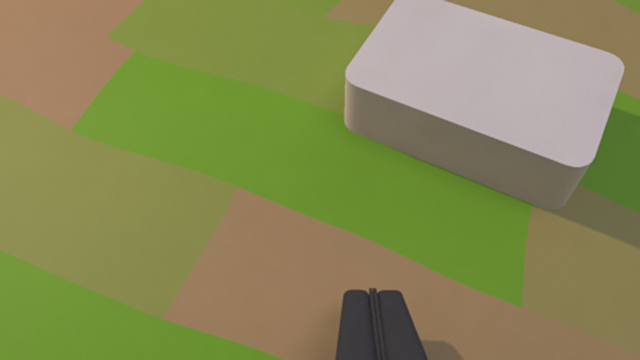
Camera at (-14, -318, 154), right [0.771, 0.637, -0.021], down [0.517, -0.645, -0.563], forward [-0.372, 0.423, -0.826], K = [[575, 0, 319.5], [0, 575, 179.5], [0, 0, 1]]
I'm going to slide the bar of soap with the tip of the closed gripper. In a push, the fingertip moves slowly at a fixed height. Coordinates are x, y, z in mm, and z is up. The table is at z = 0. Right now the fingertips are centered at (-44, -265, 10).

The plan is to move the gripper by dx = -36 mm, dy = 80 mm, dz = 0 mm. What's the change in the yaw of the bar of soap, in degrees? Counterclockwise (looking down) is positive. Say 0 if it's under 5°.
-32

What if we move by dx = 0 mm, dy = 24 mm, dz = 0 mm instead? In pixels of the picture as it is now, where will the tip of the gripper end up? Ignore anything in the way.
(422, 240)

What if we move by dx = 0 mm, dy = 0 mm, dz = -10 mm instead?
(370, 314)
